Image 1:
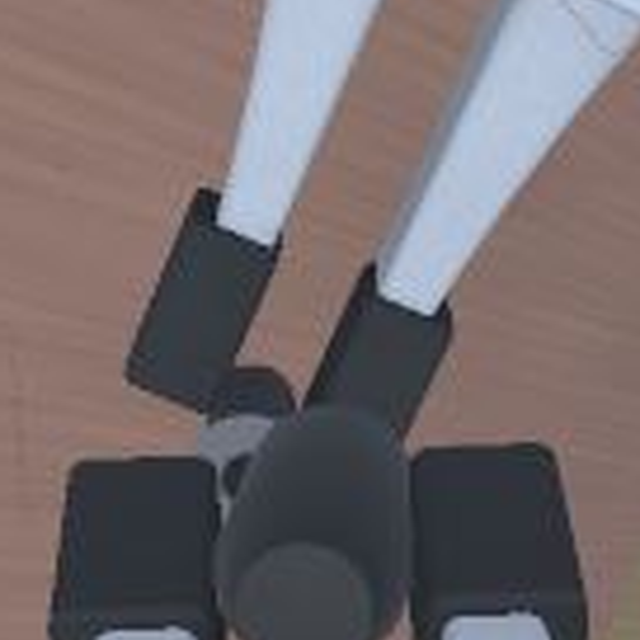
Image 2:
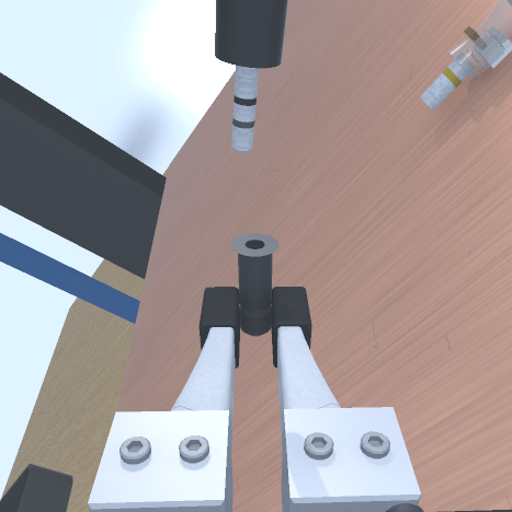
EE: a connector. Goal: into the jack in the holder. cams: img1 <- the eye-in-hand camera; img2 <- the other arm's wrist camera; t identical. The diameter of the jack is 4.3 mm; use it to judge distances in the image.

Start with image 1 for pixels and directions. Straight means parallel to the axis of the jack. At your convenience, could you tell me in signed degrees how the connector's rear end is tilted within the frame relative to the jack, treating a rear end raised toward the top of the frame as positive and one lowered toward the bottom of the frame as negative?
+5.0°

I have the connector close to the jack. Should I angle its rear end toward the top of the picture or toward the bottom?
Bottom

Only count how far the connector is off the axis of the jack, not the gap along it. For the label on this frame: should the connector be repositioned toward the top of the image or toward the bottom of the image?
Bottom

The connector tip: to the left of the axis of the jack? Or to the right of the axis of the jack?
Right

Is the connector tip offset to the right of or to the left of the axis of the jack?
Right

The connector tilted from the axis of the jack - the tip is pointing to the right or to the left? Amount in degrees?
Right, 3.6 deg
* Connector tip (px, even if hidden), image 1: (339, 443)
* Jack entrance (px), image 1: (248, 479)
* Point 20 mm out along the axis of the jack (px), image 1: (243, 563)
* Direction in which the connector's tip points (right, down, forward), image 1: [0.01, -0.27, 0.96]
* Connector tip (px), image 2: (241, 149)
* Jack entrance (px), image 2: (255, 244)
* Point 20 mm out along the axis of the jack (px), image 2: (254, 151)
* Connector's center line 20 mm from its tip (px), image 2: (251, 12)
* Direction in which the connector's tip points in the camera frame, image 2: [-0.12, 0.75, 0.65]
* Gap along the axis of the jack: 2.42 cm
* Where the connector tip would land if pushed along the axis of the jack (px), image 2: (244, 272)
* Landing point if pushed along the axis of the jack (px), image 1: (332, 356)

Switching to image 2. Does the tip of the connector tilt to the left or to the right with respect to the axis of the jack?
Left

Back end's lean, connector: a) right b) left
a
